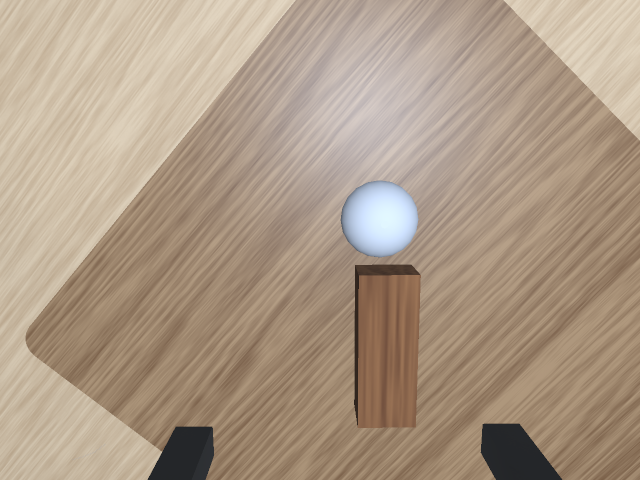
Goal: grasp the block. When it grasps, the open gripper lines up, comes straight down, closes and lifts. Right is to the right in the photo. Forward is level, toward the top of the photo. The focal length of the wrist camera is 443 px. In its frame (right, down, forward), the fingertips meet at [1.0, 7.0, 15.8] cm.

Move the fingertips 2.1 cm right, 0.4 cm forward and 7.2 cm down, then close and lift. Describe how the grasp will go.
It's held firmly, and lifts cleanly.

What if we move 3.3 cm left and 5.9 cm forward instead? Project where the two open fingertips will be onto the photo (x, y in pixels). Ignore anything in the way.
[107, 277] and [393, 275]

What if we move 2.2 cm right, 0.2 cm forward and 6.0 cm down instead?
[286, 359] and [479, 357]

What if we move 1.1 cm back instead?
[215, 464] and [478, 462]

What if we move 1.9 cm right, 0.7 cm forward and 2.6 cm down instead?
[274, 383] and [504, 381]

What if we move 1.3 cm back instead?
[215, 470] and [477, 467]

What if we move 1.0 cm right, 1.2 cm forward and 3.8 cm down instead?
[256, 359] and [473, 358]
